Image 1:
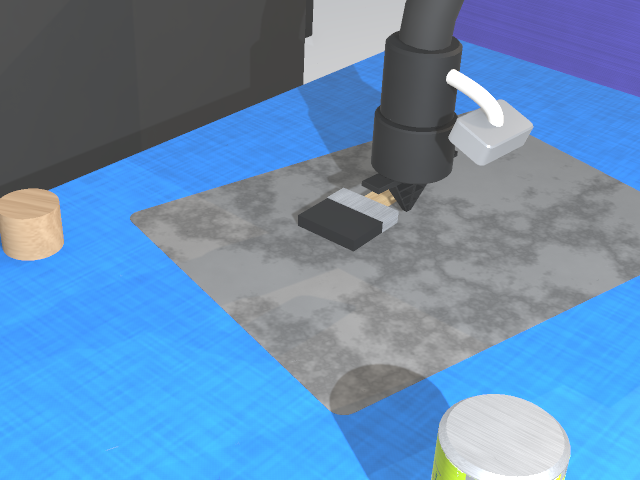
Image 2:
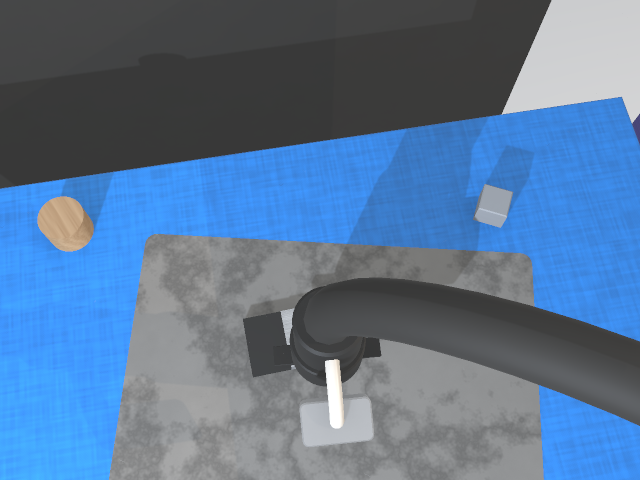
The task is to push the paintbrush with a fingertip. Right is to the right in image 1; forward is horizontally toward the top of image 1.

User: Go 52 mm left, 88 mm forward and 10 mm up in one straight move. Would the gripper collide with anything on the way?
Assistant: Yes
